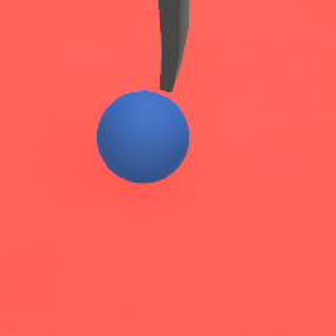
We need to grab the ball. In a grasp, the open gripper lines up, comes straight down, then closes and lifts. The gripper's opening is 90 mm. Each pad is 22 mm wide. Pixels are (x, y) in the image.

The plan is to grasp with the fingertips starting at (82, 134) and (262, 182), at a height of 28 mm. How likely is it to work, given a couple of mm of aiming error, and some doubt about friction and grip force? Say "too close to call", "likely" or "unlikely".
too close to call
